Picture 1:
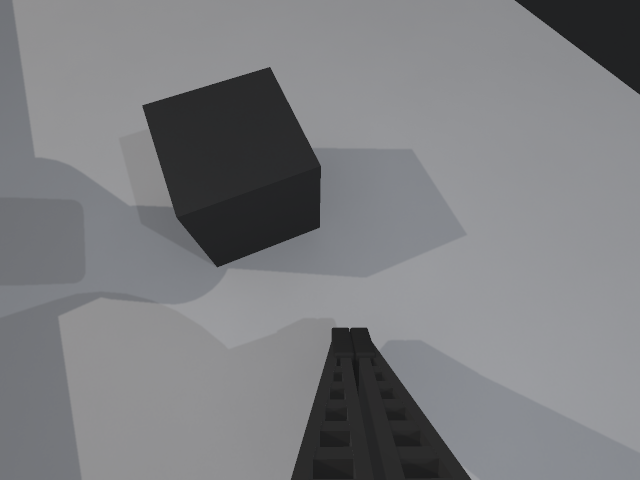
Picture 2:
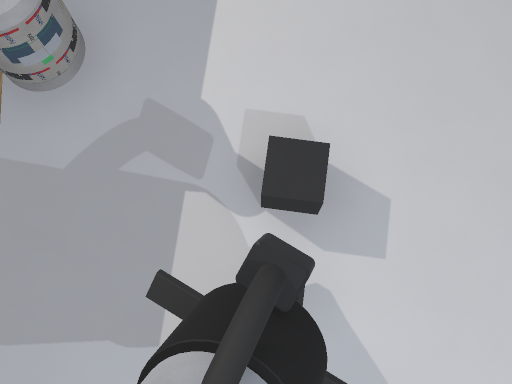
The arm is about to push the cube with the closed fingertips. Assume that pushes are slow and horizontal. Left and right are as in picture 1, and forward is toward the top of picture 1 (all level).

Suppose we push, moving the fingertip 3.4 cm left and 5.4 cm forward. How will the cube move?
It slides along with almost no turn.

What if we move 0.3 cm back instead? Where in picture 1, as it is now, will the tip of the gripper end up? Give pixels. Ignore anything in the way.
(349, 364)
